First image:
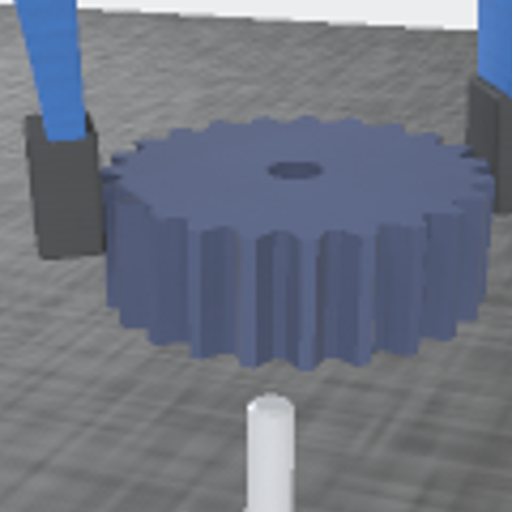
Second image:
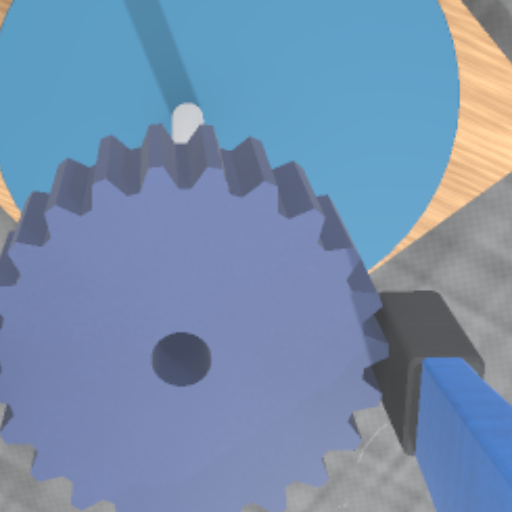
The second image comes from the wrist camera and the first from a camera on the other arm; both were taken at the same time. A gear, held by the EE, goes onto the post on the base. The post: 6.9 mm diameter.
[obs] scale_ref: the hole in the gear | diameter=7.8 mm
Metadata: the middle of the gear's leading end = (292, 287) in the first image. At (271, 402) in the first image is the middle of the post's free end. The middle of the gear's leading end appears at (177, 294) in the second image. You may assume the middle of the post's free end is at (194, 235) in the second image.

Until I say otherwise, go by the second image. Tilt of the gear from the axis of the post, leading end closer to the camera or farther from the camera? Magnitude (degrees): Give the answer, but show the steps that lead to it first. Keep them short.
Leading end at (177, 294)
10 mm back along its center line: (179, 330)
If it were straight, that would be at (178, 333)
The difference has a component of 3.1 px closer to the camera
At about 6.42 px/mm, that's 3.1 / 6.42 = 0.5 mm
Its back end leans asin(0.5 / 10) = 3° that way, so its leading end points farther from the camera
So: Farther, 3°
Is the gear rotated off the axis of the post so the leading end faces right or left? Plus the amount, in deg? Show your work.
Leading end at (177, 294)
10 mm back along its center line: (179, 330)
If it were straight, that would be at (178, 333)
The difference has a component of 1.4 px right
At about 7.33 px/mm, that's 1.4 / 7.33 = 0.2 mm
Its back end leans asin(0.2 / 10) = 1° that way, so its leading end points left
So: Left, 1°
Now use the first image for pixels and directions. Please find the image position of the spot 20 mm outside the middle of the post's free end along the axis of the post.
(273, 272)
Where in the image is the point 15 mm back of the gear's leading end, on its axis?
(294, 185)
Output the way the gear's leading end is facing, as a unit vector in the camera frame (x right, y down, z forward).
[0.02, 0.88, 0.48]
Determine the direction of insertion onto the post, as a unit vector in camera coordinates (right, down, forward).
[0.01, 0.90, 0.43]
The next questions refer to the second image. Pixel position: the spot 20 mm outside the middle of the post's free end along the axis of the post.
(198, 301)
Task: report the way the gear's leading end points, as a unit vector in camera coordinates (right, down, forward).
[0.02, -0.23, 0.97]
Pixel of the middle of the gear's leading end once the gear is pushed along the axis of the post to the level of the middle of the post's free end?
(176, 238)
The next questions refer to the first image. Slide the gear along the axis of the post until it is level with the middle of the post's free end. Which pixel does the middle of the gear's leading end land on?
(290, 399)
